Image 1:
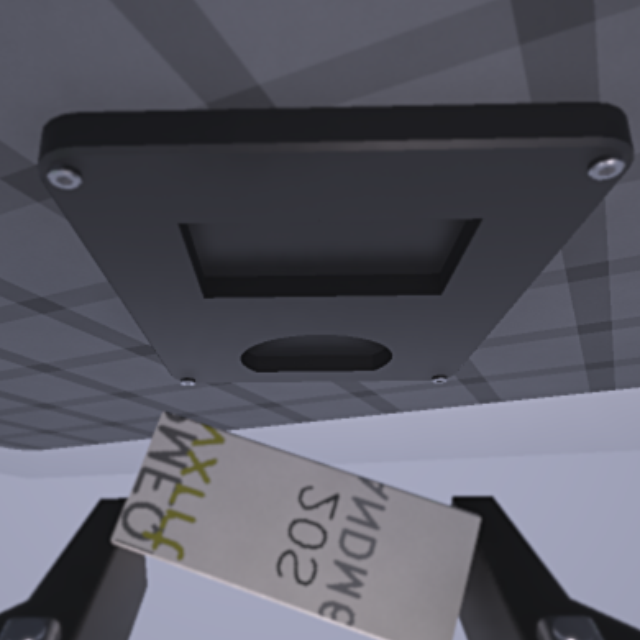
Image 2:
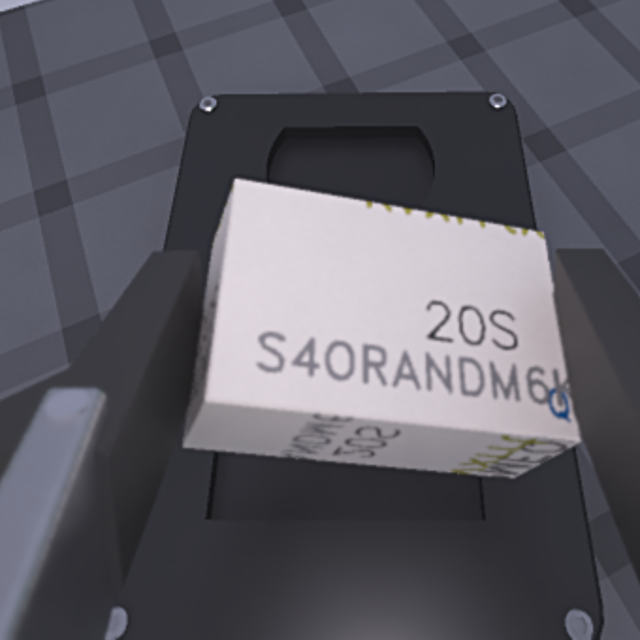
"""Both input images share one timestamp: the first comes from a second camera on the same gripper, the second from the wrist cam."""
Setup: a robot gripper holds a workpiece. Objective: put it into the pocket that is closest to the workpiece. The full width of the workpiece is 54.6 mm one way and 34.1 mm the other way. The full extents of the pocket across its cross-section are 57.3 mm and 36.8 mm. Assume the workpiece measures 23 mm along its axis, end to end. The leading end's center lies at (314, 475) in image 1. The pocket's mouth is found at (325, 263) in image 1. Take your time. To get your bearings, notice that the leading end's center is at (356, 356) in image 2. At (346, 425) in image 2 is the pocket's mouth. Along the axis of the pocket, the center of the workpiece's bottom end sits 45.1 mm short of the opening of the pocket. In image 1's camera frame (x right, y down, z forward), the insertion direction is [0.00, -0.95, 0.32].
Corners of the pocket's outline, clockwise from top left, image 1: (177, 223), (483, 218), (441, 295), (203, 298)
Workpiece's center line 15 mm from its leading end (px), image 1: (289, 554)
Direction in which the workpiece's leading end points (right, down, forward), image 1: [0.32, -0.90, 0.30]
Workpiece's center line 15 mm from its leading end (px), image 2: (384, 322)
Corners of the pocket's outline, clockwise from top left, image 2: (227, 343), (468, 342), (485, 520), (205, 519)
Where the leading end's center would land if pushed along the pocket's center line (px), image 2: (361, 436)
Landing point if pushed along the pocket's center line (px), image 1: (309, 258)
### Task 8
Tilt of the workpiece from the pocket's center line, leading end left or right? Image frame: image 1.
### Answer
Right
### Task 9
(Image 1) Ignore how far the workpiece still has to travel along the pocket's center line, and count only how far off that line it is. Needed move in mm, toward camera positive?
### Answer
-2.5 mm
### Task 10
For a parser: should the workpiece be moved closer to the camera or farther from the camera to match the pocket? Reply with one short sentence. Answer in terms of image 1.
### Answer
It should be moved farther from the camera.
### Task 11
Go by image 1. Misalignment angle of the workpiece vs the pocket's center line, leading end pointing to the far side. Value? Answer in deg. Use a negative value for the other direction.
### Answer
1
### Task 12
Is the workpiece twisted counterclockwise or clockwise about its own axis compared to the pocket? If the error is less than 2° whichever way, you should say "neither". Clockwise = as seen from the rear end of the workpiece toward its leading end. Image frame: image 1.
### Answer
neither
